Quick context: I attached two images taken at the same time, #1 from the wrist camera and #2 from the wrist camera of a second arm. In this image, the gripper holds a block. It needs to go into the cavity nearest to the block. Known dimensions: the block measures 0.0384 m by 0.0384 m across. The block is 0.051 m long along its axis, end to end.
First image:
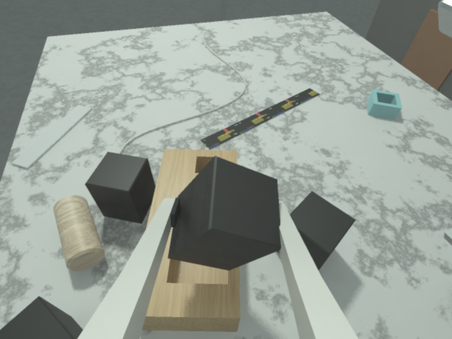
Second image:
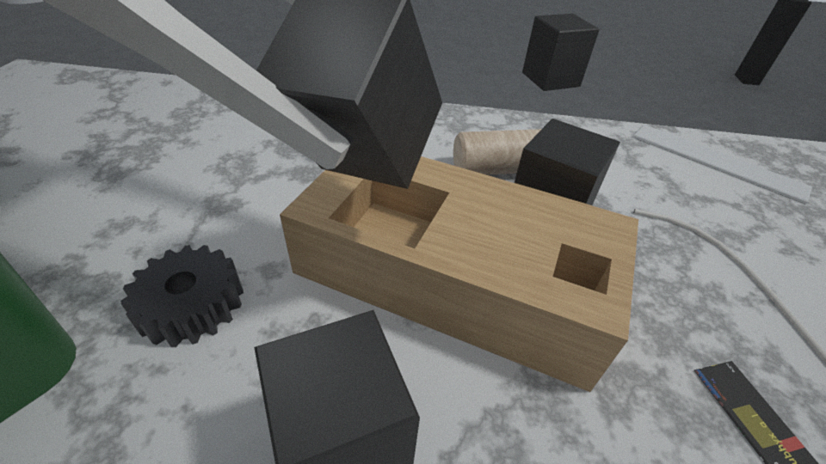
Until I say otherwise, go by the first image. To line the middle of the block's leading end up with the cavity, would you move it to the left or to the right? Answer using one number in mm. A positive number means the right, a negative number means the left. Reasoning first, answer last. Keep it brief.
Leading end at (202, 232), cavity at (199, 253)
Gap along the axis ≈ 36.4 mm
Pushed straight in, it lands at (204, 257)
Its miss has a component of 4.2 px to the right
Scale that way ≈ 1.42 px/mm
Offset = 4.2 / 1.42 = 3.0 mm
So: -3.0

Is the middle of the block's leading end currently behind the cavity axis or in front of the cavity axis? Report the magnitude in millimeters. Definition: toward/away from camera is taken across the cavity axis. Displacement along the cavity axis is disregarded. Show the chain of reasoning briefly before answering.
The first image: leading end at (202, 232), cavity at (199, 253)
The second image: leading end at (382, 137), cavity at (391, 204)
Let g be the gap along the axis, d the offset away from the first image's camera, and s the offset to the right in the first image
s ≈ 2.9 mm
In the first image it looks 11.8 mm out along the axis: 0.41 g + 0.91 d - 0.02 s = 11.8
In the second image it looks 26.5 mm out along the axis: 0.76 g - 0.17 d - 0.63 s = 26.5
Solving: g = 36.5 mm, d = -3.4 mm
So: in front, 3.4 mm

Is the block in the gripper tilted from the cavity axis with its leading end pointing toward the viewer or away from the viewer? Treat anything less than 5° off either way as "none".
away

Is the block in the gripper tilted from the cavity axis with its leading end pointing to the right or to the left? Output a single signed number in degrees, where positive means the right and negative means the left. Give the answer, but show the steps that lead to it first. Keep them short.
Leading end at (202, 232)
50 mm back along its center line: (247, 200)
If it were straight, that would be at (197, 181)
The difference has a component of 47.7 px to the right
At about 2.1 px/mm, that's 47.7 / 2.1 = 22.7 mm
Its back end leans asin(22.7 / 50) = 27° that way, so its leading end points to the left
So: -27

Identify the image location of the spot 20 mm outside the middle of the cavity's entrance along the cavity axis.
(198, 240)

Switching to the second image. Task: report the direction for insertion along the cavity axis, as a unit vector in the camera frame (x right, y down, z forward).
[-0.05, 0.72, 0.69]

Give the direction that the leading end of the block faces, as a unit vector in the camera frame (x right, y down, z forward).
[0.26, 0.36, 0.89]

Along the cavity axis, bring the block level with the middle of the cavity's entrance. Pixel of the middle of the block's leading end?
(382, 207)

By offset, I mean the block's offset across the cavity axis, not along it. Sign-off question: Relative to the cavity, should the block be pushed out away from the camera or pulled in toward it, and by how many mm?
Out away from the camera, 1.8 mm
